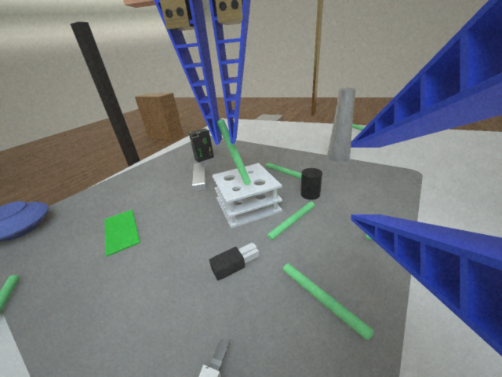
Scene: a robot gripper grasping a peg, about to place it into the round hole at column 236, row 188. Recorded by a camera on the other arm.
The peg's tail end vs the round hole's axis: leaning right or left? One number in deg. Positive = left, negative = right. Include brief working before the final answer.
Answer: Tip at [248, 183]
50 mm back along its center line: [228, 140]
If it were straight, that would be at [243, 137]
The difference has a component of 15.0 px left
At about 1.06 px/mm, that's 15.0 / 1.06 = 14.2 mm
Its tail end leans asin(14.2 / 50) = 16° that way, so its tip points right
Answer: 16
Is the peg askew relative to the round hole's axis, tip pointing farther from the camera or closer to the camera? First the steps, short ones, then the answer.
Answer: If it were straight, the peg would be seen about 59° from end-on
It's seen about 65° from end-on
Its tail end leans 65 - 59 = 6° farther from the camera, so its tip points closer to the camera
Answer: Closer
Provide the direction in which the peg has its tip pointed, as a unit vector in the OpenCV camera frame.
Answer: [0.37, 0.82, 0.43]
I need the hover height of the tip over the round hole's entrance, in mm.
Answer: 2.6 mm
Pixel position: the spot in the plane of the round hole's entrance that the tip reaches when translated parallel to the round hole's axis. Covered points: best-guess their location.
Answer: [248, 185]
